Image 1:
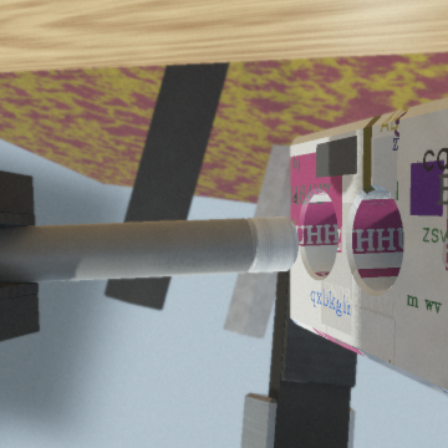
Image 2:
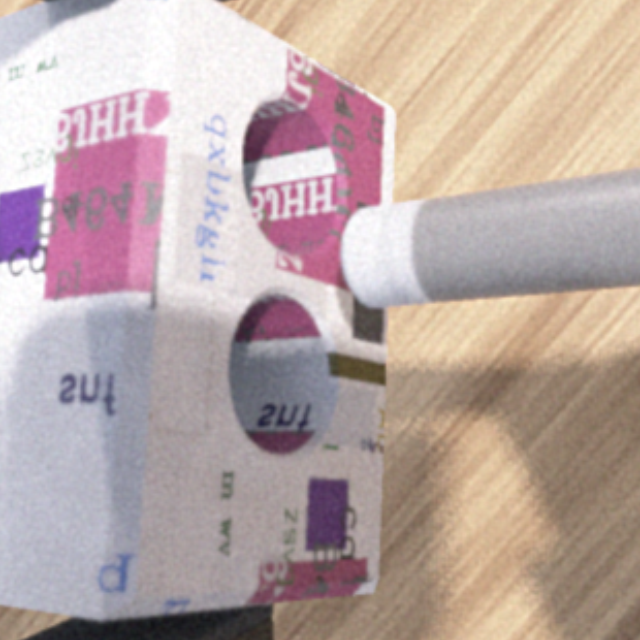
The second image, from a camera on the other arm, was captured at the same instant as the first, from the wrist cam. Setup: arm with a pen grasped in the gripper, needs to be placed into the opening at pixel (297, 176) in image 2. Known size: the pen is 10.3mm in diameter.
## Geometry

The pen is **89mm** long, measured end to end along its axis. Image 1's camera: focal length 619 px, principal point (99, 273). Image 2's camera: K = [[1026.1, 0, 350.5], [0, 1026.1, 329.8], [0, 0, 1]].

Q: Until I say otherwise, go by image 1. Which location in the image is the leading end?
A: (289, 243)
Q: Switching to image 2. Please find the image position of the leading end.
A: (364, 259)
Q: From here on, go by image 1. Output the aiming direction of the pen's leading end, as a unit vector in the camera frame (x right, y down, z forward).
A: [1.00, -0.04, 0.08]
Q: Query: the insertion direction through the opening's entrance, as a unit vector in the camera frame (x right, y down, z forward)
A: [1.00, -0.04, 0.08]
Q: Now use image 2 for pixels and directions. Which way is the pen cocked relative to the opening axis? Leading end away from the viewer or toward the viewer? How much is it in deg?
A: 0°
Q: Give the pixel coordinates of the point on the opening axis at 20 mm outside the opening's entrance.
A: (456, 148)
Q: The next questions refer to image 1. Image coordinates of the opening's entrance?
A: (316, 234)
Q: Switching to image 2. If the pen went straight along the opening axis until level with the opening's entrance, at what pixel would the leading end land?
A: (288, 267)
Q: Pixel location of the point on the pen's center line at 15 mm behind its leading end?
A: (495, 243)
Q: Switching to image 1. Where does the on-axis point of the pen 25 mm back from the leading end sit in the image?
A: (158, 249)
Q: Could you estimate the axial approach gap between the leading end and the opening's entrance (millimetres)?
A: 9.9
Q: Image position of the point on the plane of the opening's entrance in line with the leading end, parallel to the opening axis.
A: (340, 241)
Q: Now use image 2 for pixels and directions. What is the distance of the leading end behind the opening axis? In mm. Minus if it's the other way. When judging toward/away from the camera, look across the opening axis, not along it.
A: -4.1
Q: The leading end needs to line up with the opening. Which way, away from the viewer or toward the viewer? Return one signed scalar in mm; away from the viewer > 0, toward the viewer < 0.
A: 4.1
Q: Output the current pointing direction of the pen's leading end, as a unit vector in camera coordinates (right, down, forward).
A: [-0.82, 0.06, 0.57]
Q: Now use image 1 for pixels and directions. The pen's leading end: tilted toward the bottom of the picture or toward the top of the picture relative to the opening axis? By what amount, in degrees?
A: 0°
